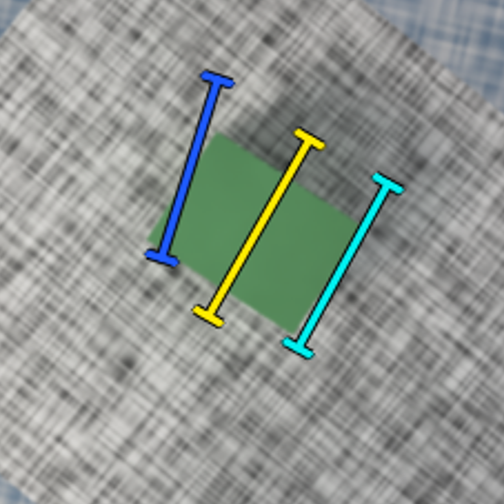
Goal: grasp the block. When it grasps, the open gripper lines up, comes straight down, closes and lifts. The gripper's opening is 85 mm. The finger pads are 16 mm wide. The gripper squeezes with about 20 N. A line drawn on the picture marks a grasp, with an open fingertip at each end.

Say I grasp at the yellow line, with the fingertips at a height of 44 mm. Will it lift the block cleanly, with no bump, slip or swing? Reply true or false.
true
